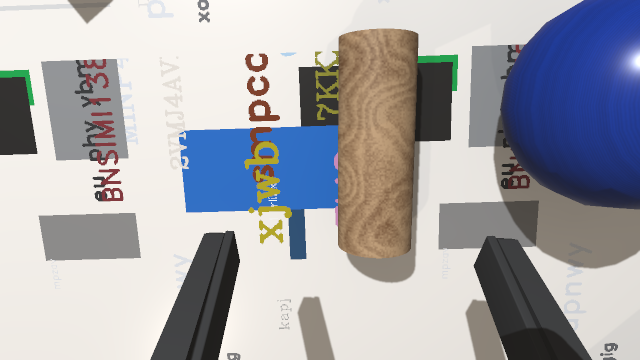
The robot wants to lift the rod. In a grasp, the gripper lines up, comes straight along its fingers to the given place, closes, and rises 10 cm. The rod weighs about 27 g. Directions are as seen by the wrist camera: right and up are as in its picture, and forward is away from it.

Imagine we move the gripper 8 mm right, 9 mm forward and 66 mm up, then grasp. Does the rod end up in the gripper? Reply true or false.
false

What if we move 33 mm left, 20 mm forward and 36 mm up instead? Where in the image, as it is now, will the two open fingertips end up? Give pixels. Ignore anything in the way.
[148, 120] and [348, 124]

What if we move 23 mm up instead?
[237, 157] and [479, 162]
